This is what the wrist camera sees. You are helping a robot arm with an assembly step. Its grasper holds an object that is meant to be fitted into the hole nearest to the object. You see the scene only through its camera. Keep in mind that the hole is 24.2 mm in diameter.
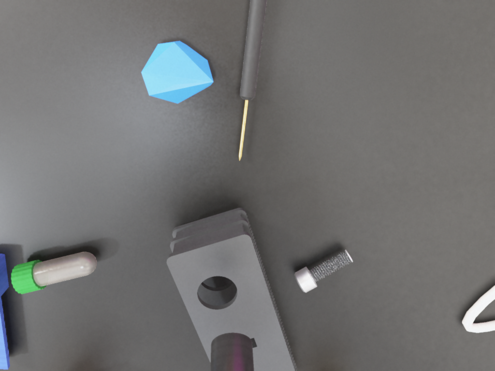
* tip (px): (231, 344)
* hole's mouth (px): (217, 293)
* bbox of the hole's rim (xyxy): [197, 276, 237, 309]
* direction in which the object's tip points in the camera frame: [-0.05, -0.60, 0.80]
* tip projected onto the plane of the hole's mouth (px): (228, 292)
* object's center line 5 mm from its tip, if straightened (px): (232, 351)
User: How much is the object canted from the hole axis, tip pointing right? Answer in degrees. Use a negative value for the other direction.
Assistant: 2.0
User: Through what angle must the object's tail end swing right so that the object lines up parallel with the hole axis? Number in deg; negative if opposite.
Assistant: 2.0
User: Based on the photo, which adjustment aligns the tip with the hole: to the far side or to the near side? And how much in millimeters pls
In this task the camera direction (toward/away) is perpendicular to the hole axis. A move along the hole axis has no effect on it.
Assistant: far side, 0.1 mm
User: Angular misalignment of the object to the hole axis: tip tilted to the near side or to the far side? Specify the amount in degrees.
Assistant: near side, 16.0 deg
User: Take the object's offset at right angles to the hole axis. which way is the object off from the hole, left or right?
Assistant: right
